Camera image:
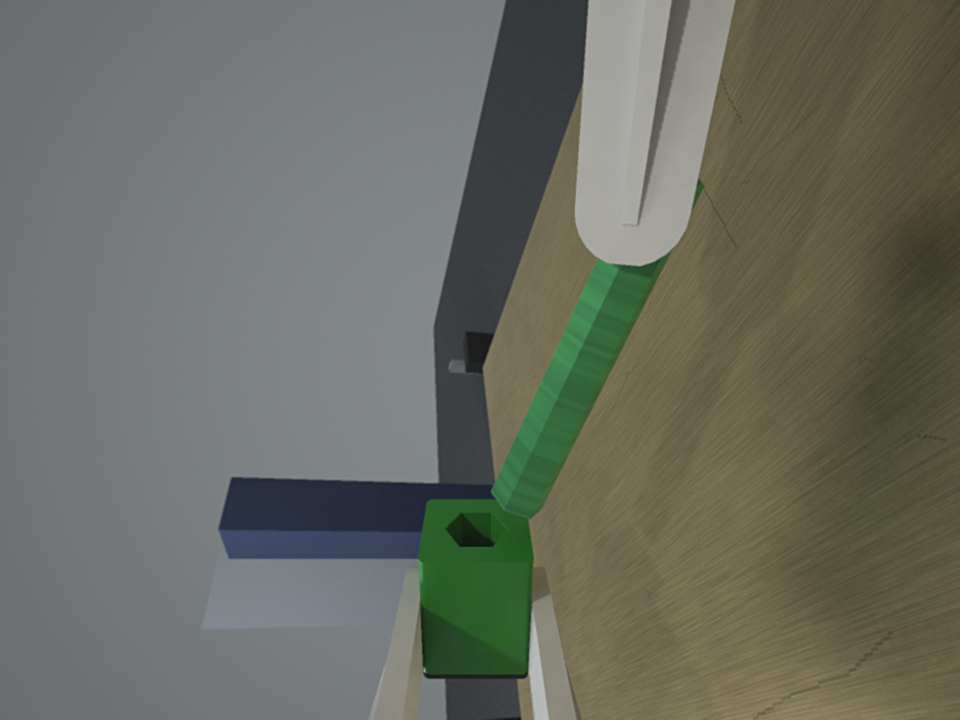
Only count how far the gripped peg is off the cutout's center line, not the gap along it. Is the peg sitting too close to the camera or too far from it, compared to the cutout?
Too far
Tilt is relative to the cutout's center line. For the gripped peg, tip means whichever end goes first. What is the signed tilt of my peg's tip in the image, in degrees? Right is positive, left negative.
-21°
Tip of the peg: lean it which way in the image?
Right
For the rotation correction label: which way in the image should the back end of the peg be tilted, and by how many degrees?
Left, 21°
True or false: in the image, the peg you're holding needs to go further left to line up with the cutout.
True
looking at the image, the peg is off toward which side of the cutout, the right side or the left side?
the right side
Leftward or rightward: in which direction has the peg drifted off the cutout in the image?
Rightward
